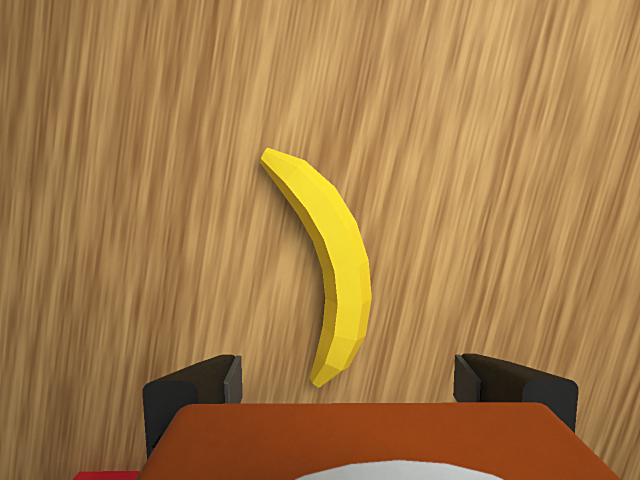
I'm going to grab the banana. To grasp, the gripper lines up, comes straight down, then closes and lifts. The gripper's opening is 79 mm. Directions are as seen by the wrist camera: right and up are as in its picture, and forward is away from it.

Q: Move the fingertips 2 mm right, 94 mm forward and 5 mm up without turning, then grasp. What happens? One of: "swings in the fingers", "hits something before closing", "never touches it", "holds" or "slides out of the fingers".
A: holds
